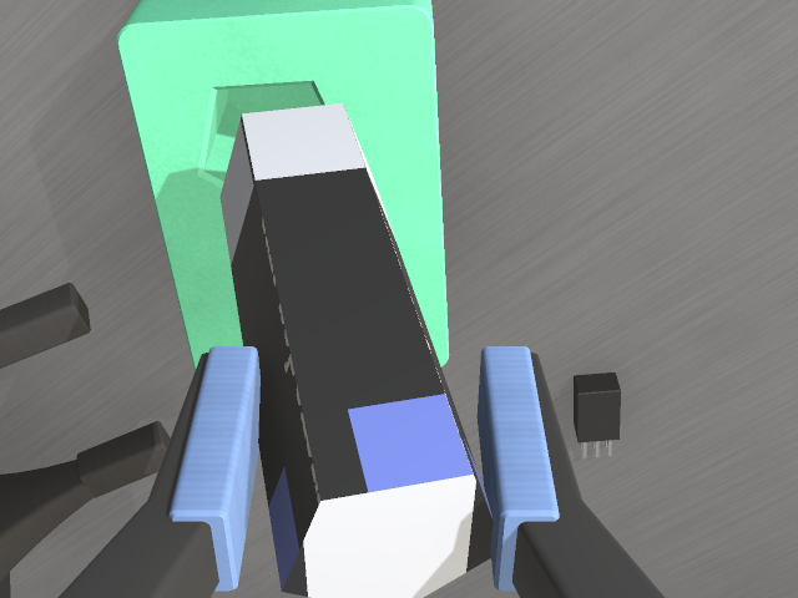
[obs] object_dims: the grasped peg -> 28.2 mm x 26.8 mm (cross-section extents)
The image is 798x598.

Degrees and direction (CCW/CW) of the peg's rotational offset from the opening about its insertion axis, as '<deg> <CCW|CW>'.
4 CW
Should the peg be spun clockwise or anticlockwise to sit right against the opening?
anticlockwise
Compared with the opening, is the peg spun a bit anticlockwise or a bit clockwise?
clockwise
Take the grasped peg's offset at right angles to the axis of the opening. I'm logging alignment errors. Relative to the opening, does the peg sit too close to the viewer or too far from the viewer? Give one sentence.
It sits too close to the viewer.
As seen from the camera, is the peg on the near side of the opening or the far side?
near
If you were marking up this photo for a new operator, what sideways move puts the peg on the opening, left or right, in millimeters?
Left, 5.1 mm
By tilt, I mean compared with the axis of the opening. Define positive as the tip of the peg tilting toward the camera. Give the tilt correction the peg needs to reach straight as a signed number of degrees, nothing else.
-4
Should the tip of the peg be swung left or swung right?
It should be swung right.
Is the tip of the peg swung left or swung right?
It's swung left.
